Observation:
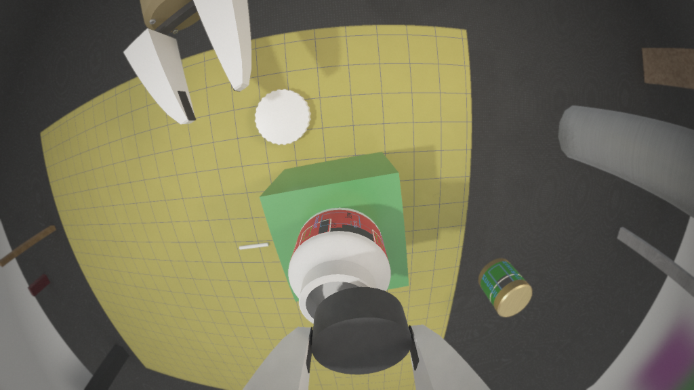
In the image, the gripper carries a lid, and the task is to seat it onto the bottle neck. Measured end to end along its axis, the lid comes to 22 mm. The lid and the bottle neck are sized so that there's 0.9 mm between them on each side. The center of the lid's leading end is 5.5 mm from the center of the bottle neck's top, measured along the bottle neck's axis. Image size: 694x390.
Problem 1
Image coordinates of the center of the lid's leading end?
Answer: (359, 319)
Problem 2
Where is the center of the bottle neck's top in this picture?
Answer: (338, 306)
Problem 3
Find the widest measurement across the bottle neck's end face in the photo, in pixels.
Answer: 77
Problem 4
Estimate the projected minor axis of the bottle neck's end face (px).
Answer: 54
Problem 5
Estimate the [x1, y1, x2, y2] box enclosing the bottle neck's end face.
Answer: [300, 276, 377, 330]
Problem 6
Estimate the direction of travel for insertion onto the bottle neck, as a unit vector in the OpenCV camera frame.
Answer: [-0.01, -0.33, 0.94]
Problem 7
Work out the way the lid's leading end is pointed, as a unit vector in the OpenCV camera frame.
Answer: [-0.03, -0.33, 0.94]
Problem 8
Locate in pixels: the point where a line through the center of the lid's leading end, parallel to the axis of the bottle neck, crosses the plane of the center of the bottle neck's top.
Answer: (358, 313)
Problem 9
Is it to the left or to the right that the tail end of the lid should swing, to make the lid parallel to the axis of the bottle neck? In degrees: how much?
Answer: 1° left
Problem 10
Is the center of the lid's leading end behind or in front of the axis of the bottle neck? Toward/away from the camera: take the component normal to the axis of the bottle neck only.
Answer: behind
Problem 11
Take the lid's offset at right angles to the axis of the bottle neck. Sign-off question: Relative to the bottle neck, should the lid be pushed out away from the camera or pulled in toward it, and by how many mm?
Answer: In toward the camera, 6.1 mm
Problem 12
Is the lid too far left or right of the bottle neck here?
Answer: right
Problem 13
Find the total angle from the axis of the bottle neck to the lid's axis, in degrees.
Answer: 1
